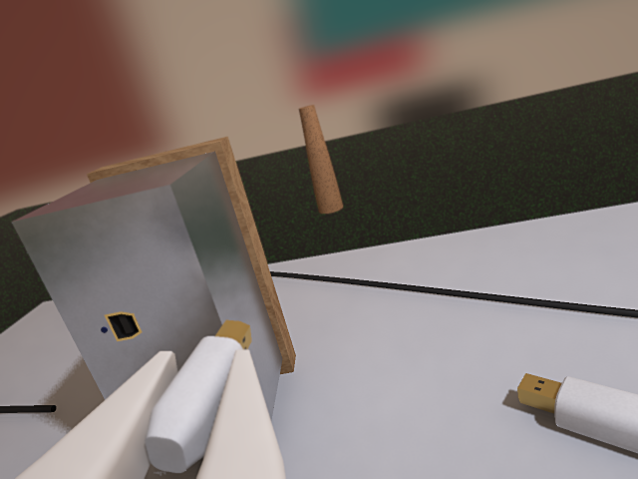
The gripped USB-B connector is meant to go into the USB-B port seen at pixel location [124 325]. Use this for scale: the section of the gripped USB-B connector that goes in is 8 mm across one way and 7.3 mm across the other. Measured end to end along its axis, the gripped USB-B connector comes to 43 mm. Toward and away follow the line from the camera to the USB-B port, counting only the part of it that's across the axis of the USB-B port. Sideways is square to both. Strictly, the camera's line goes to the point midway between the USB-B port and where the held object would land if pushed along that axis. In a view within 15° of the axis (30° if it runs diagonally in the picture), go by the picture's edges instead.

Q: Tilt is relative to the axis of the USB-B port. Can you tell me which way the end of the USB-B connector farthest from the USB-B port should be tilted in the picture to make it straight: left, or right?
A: Right

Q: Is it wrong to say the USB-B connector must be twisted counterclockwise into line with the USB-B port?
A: No

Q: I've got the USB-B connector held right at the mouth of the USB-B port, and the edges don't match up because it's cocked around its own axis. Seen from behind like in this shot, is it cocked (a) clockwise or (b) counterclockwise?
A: a

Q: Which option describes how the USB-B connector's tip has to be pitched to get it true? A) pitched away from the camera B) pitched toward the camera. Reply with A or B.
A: A

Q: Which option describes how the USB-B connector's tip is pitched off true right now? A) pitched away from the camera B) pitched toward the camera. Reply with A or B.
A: B

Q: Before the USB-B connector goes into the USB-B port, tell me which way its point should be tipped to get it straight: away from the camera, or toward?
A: Away

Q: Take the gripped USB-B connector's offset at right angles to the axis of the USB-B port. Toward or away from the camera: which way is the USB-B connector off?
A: Toward the camera

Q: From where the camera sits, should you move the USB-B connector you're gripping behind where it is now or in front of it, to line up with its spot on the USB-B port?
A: Behind

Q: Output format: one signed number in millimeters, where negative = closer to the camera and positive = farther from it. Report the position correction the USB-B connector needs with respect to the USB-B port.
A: 19

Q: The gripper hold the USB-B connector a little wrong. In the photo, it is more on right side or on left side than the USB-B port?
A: Right side

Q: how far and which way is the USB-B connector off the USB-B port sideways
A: 30 mm right

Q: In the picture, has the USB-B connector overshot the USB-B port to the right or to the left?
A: It has overshot to the right.
